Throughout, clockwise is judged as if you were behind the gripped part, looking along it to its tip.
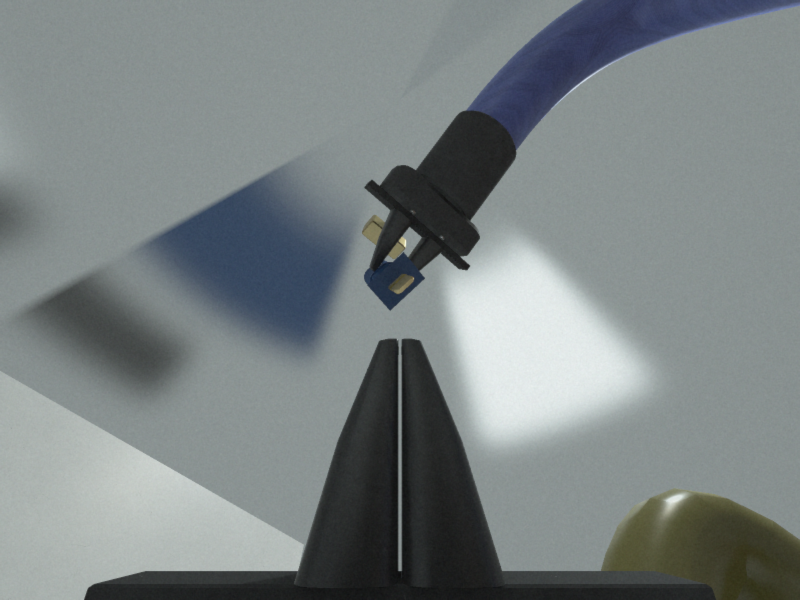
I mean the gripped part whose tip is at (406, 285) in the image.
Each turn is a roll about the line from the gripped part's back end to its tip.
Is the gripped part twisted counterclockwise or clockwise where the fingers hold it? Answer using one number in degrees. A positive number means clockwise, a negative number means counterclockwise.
-11.1
